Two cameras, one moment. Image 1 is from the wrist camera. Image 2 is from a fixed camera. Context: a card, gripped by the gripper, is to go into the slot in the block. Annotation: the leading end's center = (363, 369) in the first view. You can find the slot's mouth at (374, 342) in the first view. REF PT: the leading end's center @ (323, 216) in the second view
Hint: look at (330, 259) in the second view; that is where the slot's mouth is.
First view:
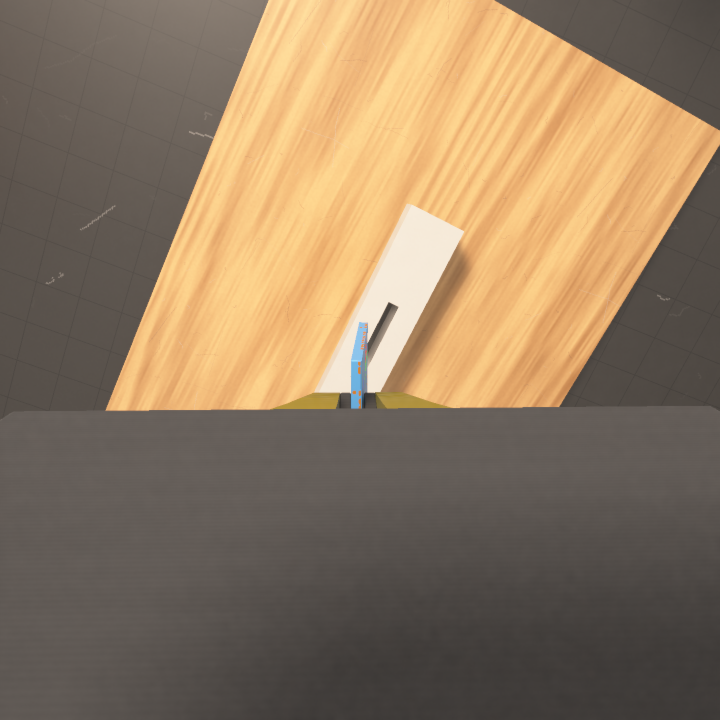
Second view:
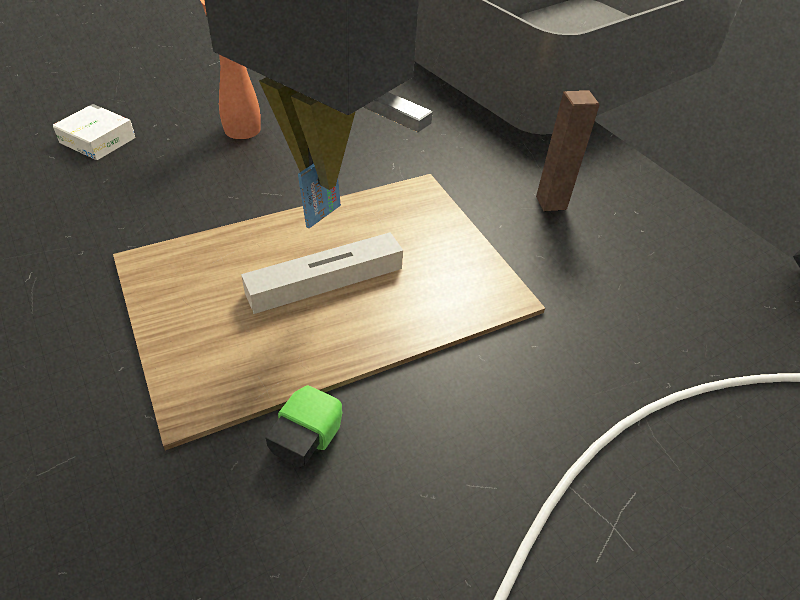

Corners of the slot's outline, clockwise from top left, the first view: (388, 301), (398, 306), (360, 381), (350, 376)
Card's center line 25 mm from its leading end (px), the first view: (358, 405)
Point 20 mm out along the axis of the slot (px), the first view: (377, 361)
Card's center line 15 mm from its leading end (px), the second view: (320, 192)
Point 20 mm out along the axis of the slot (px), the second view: (329, 231)
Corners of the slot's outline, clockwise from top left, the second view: (307, 264), (351, 251), (353, 255), (310, 268)
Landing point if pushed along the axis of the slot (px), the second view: (325, 256)
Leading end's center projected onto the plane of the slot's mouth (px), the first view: (361, 341)

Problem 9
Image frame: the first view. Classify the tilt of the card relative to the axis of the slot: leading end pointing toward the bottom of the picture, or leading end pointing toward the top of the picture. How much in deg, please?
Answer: Up, 1.1 deg

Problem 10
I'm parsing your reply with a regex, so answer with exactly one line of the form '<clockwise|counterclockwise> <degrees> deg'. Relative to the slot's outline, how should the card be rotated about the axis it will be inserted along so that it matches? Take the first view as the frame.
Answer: clockwise 26.1 deg

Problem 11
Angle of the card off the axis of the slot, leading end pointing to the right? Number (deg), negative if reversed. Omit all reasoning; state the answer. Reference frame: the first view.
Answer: 3.9

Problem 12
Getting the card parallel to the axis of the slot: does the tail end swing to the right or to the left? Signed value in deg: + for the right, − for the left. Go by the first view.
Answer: 3.9

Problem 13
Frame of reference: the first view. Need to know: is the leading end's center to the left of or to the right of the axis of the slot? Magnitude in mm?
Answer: Left, 3.9 mm

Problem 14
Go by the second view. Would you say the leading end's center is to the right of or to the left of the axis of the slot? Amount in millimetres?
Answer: Left, 2.6 mm

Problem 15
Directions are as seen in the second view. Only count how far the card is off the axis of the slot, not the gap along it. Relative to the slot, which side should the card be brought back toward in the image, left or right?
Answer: Right

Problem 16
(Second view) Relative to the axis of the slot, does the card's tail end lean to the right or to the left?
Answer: Left

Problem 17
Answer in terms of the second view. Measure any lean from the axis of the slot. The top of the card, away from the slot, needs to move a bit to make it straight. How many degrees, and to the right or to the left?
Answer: 3.6° to the right
